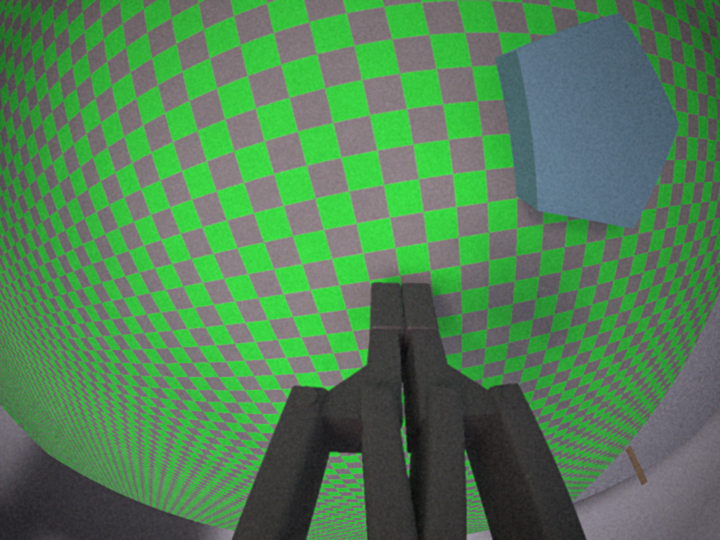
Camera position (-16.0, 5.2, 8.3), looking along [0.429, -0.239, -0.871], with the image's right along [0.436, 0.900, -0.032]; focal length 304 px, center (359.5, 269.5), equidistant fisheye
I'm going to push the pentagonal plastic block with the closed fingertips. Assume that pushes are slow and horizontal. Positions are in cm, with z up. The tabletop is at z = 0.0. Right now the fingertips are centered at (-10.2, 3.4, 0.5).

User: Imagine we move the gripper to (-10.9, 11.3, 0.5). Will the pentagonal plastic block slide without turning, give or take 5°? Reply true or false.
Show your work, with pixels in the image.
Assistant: The push goes from (397, 313) to (603, 207).
In the image, it goes mostly right.
The center of mass is at (598, 123). Projected to the push's height, it's at (594, 122).
The push's line passes below the center of mass.
Pushing right, below the center of mass, turns it counterclockwise.
Answer: false
